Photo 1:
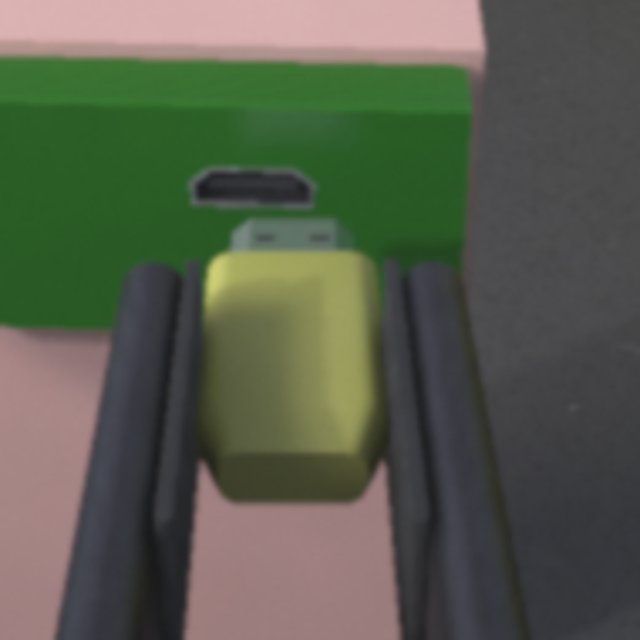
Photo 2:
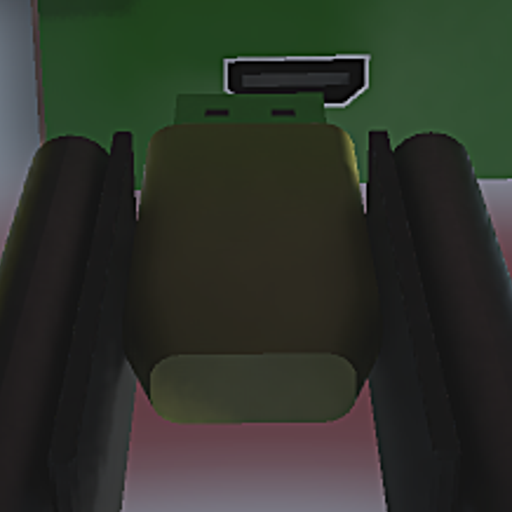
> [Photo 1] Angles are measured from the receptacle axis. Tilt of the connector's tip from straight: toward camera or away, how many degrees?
Away, 7°
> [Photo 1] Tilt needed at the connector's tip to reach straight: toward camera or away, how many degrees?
Toward, 7°
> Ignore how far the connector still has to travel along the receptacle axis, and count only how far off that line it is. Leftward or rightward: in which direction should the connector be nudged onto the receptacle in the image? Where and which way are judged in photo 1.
Leftward
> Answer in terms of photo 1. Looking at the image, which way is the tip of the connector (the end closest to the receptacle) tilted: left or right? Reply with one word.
left
